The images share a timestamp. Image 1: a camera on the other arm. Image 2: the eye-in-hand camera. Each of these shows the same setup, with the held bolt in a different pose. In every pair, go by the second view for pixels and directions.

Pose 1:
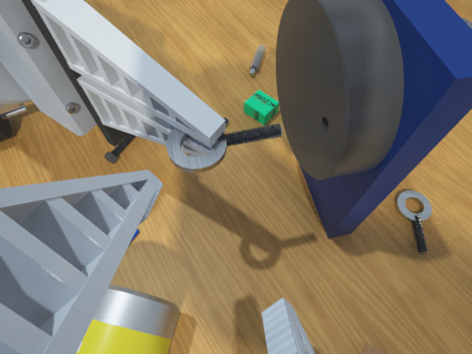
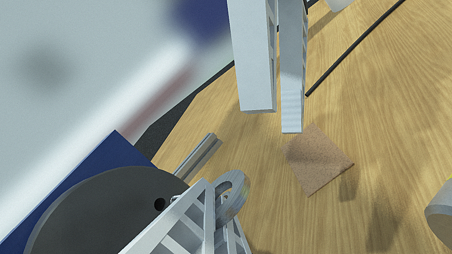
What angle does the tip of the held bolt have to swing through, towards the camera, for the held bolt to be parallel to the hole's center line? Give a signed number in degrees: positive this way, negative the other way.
0
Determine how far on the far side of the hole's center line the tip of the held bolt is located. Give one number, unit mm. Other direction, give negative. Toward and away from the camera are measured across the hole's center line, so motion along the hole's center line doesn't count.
-1.1
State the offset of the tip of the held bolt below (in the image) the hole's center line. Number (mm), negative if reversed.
-0.7
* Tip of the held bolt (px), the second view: [176, 201]
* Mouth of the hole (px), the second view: [160, 204]
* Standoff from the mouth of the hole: 16.8 mm

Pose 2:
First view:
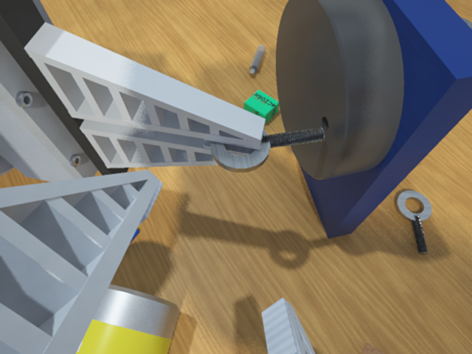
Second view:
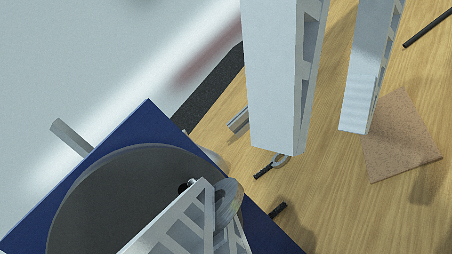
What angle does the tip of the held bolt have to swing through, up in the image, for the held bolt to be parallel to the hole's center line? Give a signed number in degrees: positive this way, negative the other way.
0
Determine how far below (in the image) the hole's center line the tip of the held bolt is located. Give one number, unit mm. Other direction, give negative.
-2.8
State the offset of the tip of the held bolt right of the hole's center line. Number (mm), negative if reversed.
2.9
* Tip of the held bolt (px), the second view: [193, 183]
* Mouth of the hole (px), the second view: [184, 190]
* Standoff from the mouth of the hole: 2.6 mm

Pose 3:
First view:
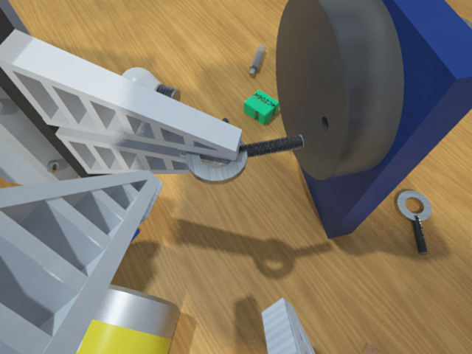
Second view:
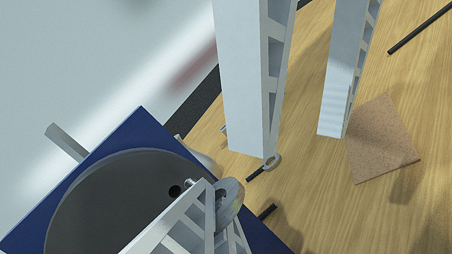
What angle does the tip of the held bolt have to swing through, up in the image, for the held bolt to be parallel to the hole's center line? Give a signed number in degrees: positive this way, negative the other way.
-1
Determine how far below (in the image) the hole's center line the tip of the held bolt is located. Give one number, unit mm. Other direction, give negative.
-5.3
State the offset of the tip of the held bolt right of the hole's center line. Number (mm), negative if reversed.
3.4
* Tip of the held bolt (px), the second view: [190, 183]
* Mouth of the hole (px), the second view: [175, 191]
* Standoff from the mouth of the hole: 11.1 mm
